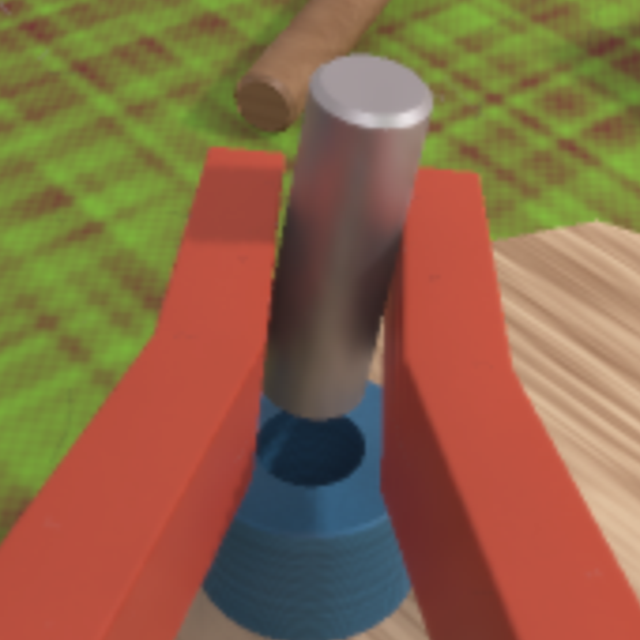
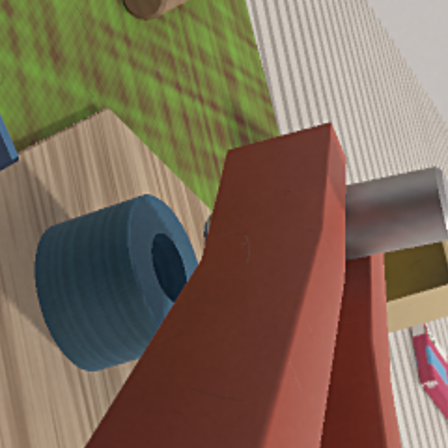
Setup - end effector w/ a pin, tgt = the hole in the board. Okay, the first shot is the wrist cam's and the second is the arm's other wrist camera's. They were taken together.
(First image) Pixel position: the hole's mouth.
(310, 445)
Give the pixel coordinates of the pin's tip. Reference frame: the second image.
(214, 249)
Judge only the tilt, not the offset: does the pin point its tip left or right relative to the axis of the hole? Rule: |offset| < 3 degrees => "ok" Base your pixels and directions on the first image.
left
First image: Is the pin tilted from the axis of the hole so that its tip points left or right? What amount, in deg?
7 degrees left
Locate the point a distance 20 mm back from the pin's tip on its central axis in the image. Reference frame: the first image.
(342, 232)
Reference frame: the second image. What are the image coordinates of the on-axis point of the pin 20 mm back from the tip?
(339, 224)
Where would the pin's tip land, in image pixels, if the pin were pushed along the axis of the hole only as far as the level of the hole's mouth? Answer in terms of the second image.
(169, 263)
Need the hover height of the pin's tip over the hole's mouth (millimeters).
8
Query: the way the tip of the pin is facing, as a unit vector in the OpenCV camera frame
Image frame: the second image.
[-0.96, 0.21, 0.18]
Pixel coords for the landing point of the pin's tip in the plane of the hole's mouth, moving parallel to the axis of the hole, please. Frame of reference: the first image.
(308, 440)
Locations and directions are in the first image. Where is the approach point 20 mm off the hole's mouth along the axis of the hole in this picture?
(315, 298)
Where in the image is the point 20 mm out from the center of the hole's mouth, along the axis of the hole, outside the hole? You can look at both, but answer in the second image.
(286, 231)
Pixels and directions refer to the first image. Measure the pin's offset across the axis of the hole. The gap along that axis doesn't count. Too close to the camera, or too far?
Too far.
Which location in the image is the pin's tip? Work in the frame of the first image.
(310, 385)
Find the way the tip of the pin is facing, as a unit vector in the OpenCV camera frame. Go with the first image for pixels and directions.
[-0.16, 0.80, 0.57]
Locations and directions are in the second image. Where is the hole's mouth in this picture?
(169, 268)
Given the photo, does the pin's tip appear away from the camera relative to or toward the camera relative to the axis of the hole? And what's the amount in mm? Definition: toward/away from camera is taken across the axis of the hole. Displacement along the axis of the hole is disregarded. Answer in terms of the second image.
0 mm
